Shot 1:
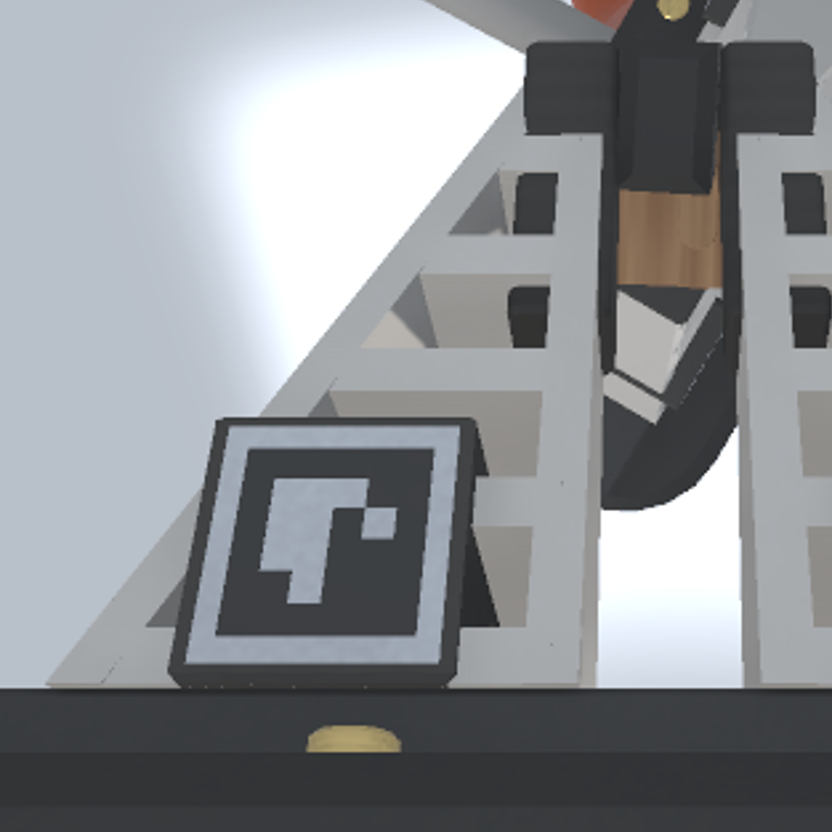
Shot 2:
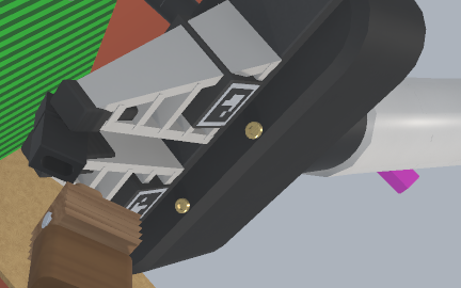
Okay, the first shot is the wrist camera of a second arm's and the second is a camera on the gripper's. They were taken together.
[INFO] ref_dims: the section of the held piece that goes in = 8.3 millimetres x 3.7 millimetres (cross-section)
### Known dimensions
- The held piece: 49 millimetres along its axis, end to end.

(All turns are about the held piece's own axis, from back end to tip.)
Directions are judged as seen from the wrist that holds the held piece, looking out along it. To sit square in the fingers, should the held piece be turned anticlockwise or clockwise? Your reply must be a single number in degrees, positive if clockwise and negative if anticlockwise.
-28

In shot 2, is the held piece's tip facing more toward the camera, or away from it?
away

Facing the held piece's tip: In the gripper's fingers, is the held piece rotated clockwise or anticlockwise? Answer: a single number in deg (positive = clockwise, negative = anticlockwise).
-28

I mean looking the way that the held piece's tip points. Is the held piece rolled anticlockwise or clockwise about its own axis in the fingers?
clockwise
